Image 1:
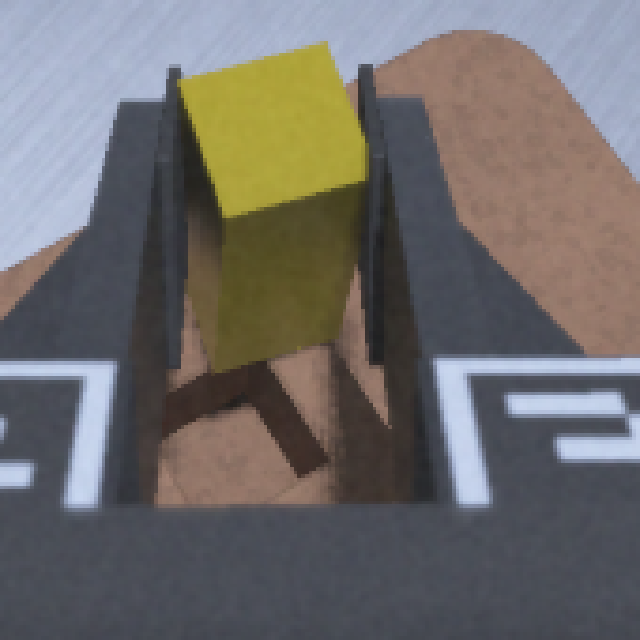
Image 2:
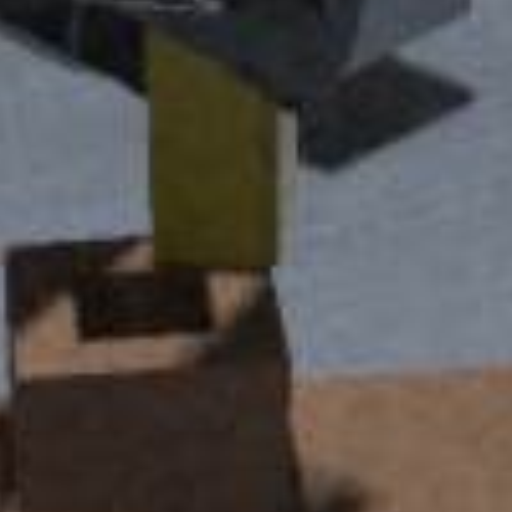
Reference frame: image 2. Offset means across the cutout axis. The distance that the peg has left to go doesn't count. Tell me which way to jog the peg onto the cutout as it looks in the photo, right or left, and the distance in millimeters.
Left, 7.9 millimeters
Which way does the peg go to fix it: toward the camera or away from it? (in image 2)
Toward the camera, 10.8 mm.
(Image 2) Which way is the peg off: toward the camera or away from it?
Away from the camera, 10.8 mm.
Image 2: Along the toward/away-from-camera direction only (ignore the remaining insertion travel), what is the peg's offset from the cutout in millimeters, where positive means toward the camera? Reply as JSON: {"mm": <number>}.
{"mm": -10.8}
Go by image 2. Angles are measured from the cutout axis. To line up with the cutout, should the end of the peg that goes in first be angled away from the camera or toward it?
away
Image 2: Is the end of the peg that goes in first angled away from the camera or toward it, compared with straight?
toward
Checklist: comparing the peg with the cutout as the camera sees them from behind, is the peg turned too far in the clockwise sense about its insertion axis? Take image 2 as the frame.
Yes
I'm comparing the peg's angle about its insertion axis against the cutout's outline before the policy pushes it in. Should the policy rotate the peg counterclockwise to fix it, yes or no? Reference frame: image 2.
Yes.
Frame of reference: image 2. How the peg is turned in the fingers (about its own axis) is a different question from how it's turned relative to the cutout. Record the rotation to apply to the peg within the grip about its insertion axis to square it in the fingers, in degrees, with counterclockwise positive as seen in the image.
-17°
